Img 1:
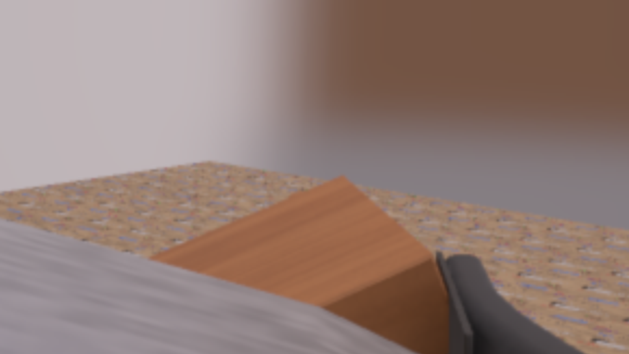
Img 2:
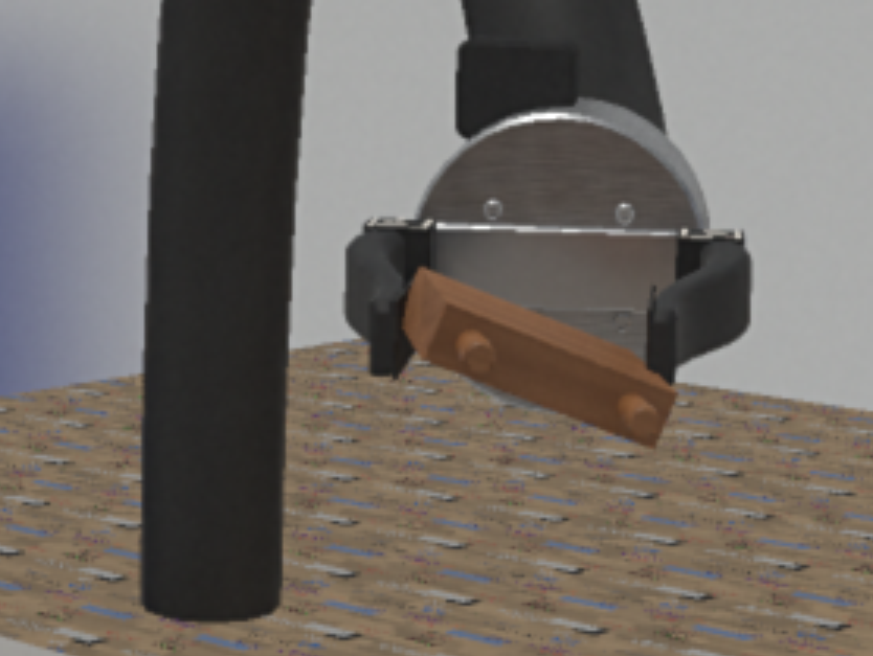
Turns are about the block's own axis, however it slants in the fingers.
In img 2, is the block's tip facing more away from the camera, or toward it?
Toward
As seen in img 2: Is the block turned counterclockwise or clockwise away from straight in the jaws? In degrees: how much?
Clockwise, 21°
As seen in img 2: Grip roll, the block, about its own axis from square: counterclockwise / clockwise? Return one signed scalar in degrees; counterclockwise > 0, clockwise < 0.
-21
